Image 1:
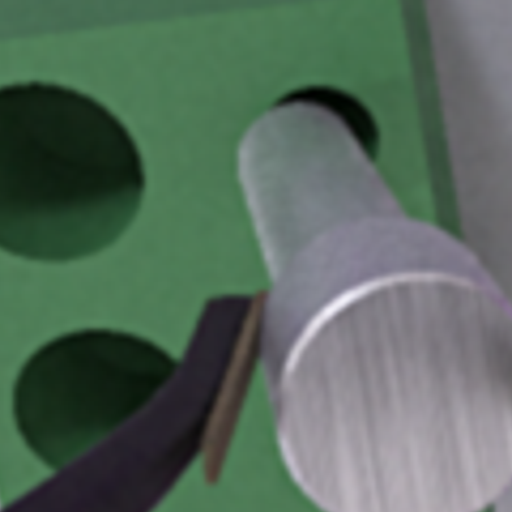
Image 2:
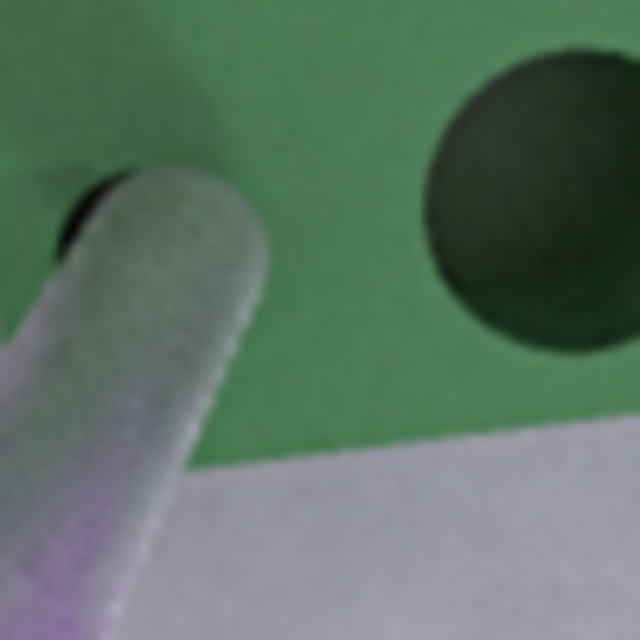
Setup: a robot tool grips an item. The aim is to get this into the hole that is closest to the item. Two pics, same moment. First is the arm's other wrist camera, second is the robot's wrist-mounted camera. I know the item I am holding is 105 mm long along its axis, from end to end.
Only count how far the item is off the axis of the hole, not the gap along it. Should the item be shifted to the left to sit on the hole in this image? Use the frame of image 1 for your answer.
No

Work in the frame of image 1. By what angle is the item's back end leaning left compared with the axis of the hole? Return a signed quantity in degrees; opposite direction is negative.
-9.1

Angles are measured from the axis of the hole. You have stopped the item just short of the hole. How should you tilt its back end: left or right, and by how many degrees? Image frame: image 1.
Left, 9.1°

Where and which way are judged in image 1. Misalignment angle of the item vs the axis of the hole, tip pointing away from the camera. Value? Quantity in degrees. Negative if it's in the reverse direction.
15.4

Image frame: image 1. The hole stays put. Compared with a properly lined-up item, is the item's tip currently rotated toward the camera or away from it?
The tip is rotated 15.4° away from the camera.

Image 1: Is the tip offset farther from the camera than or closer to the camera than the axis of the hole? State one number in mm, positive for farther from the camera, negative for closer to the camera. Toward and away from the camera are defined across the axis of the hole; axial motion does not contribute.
2.3

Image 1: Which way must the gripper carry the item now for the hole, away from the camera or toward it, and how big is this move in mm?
Toward the camera, 2.3 mm.
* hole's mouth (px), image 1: (320, 139)
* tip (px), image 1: (297, 161)
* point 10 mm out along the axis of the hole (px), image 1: (313, 167)
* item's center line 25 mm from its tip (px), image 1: (316, 199)
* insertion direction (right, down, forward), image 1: [-0.02, -0.37, 0.93]
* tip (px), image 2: (177, 251)
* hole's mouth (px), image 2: (146, 258)
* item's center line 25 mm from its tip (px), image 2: (123, 353)
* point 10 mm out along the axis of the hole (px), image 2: (147, 276)
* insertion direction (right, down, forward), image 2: [0.00, -0.21, 0.98]
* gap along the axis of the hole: 4.6 mm
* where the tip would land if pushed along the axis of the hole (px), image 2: (176, 243)
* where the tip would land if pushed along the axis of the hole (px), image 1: (301, 148)

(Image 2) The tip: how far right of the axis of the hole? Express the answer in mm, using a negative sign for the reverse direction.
3.1

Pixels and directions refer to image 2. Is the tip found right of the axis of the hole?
yes
